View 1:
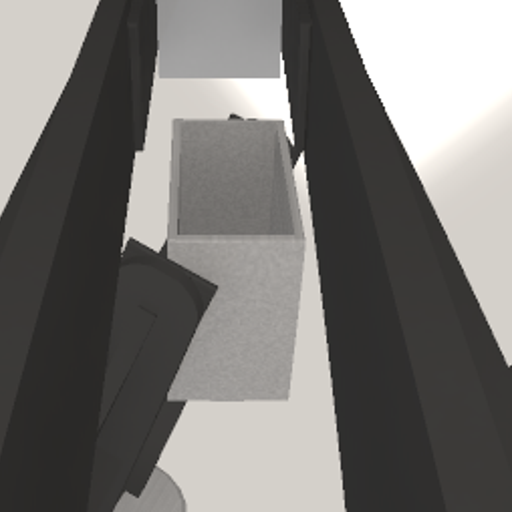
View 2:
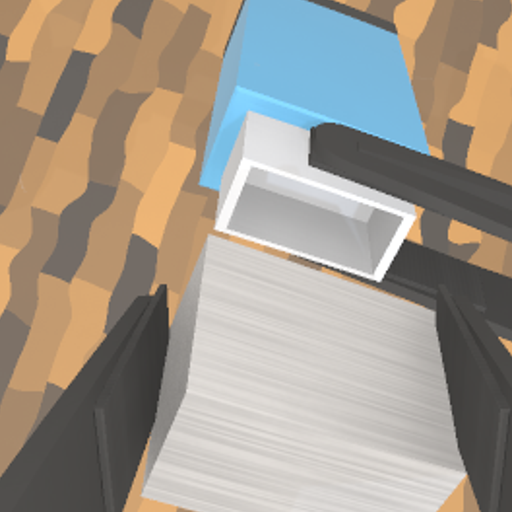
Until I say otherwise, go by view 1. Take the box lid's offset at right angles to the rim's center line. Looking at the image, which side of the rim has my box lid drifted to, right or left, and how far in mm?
Right, 2.0 mm
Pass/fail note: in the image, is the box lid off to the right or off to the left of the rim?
Off to the right
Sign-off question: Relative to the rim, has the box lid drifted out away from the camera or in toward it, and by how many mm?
Out away from the camera, 2.0 mm
